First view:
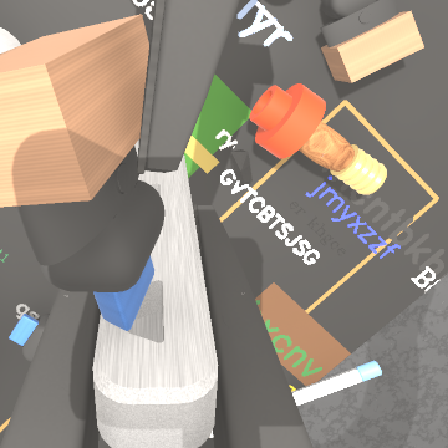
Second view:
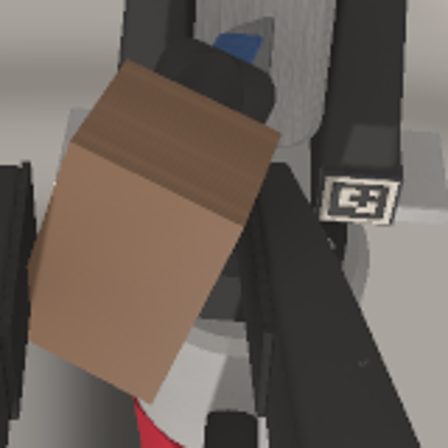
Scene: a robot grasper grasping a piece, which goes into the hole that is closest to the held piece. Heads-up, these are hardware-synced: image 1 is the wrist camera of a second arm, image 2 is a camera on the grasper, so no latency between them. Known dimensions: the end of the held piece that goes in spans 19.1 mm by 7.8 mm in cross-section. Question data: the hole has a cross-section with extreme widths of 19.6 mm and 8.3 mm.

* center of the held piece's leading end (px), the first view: (128, 299)
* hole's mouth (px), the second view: (249, 59)
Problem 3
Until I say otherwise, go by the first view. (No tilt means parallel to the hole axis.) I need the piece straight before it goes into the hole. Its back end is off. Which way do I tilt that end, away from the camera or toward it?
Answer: Toward the camera.
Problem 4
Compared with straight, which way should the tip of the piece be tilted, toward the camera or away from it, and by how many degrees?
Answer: Away from the camera, 2.2°
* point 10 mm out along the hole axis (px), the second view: (247, 91)
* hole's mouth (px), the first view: (145, 309)
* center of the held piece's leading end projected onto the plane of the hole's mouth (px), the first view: (128, 308)
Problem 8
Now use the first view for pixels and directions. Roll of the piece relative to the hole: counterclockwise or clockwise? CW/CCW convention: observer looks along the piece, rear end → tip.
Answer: clockwise
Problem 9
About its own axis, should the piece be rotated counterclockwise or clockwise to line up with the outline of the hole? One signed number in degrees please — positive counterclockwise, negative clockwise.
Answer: 17.1
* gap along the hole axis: 2.8 mm
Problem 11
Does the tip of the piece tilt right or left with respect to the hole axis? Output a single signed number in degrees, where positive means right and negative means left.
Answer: 13.4
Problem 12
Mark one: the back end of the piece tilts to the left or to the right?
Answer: left
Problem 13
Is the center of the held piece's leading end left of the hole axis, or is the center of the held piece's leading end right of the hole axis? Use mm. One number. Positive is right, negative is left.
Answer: -3.8
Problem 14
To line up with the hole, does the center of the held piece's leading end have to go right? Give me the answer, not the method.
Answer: yes
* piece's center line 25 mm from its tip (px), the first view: (96, 204)
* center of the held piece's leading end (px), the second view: (228, 66)
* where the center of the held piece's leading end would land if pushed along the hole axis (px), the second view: (228, 57)
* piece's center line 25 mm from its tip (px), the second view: (186, 145)
